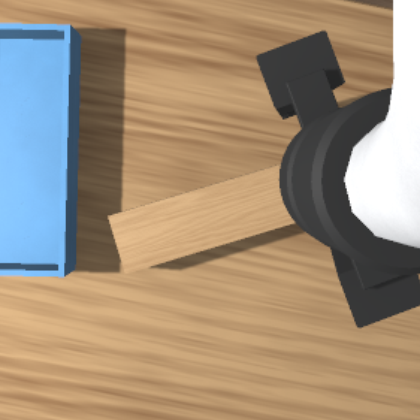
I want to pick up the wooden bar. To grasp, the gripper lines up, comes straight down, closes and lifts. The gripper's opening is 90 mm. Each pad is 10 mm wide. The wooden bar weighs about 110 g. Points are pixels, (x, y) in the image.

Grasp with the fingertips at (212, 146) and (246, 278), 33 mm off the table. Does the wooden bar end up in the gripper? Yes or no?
No
